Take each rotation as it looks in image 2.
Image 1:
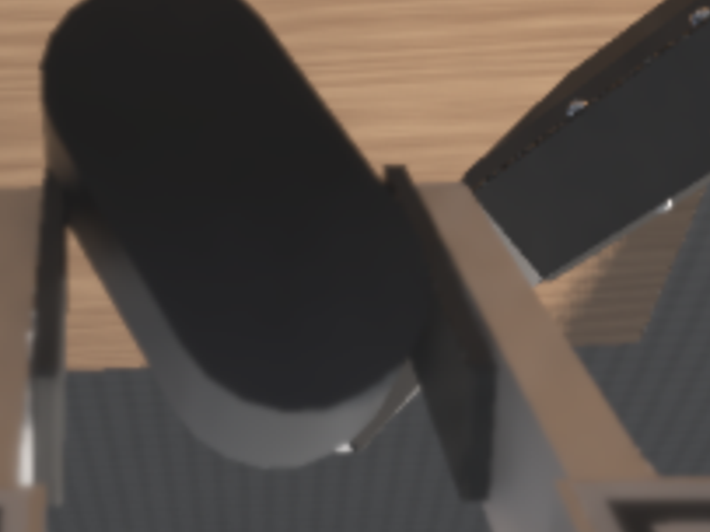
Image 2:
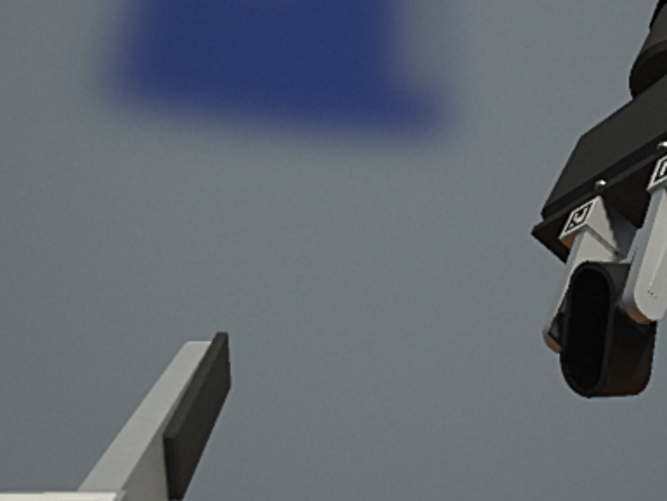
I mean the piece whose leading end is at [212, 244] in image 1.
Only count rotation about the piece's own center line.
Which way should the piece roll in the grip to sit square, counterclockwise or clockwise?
counterclockwise
